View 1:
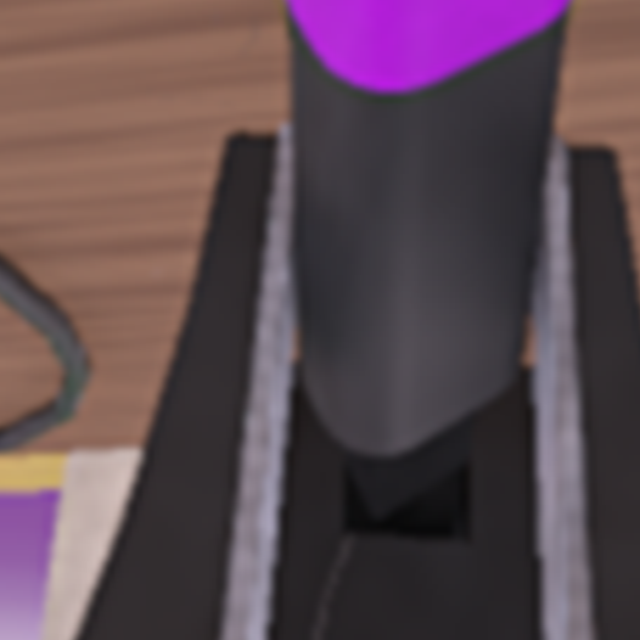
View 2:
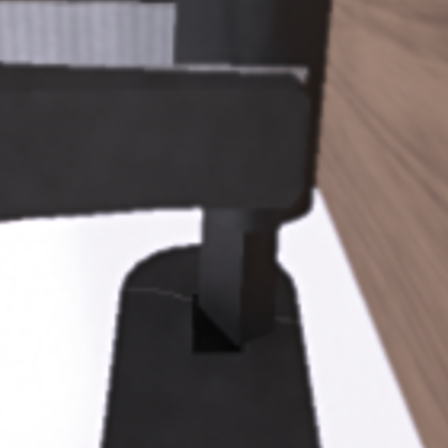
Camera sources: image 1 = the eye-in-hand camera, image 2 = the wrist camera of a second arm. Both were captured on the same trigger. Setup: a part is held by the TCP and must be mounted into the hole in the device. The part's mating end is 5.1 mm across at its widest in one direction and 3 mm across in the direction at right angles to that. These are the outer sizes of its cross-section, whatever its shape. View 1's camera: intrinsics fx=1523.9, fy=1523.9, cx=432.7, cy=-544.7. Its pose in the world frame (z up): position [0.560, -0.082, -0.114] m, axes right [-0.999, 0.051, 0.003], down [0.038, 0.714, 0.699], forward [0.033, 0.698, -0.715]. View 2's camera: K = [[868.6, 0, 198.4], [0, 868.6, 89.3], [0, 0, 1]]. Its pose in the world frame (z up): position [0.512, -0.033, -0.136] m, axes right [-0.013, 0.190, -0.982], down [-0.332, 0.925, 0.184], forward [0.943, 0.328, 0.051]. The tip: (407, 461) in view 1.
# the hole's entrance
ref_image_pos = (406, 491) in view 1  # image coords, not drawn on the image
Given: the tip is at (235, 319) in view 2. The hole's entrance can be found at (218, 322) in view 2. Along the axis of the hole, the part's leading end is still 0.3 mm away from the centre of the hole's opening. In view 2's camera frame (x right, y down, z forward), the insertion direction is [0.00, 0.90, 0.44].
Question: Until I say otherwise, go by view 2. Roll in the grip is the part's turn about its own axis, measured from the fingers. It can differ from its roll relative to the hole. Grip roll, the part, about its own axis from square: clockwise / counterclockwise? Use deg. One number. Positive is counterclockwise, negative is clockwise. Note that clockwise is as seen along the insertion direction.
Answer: 32
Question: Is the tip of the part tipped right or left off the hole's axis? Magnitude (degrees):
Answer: Left, 1 deg
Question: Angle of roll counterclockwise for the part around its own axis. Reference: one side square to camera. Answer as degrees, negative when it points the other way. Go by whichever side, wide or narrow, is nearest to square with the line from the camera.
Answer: 36
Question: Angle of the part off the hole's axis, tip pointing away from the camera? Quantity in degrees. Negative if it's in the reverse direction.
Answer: -2
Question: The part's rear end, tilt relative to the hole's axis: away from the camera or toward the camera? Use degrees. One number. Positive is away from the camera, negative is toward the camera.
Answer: 2
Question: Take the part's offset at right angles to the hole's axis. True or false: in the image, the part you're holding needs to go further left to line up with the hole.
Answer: True
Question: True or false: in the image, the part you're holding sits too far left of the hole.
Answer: False
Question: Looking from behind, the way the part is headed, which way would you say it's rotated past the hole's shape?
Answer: Counterclockwise.
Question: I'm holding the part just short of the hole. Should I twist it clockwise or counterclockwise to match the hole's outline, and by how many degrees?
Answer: Clockwise, 32 degrees.
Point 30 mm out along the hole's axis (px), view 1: (459, 110)
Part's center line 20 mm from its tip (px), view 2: (248, 59)
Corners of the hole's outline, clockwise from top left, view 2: (193, 295), (243, 295), (247, 352), (192, 352)
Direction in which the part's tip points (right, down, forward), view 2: [-0.02, 0.91, 0.41]
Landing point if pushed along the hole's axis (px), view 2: (235, 322)
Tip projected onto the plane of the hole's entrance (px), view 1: (406, 464)
